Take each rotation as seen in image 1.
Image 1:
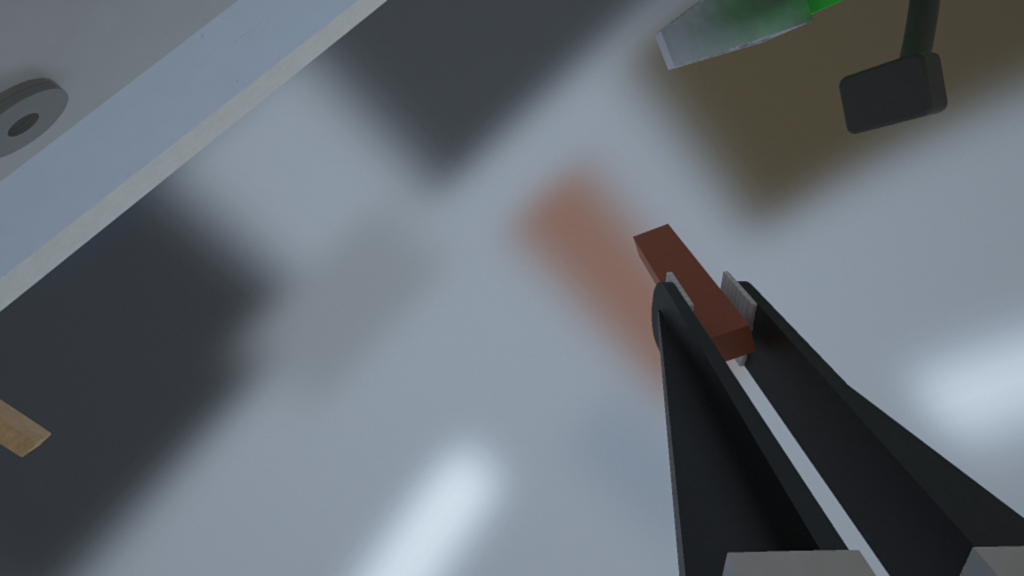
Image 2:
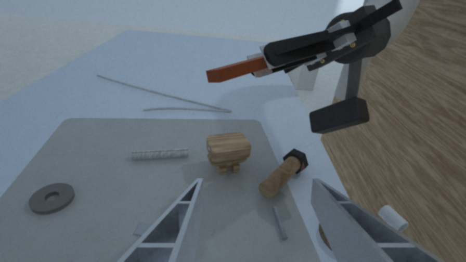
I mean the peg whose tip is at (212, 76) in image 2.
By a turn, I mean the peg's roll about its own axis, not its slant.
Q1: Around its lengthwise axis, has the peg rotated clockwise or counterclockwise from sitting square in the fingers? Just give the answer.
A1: Counterclockwise

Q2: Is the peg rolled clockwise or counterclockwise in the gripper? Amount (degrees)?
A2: Counterclockwise, 21.8°

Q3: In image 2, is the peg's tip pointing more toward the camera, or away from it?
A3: Toward
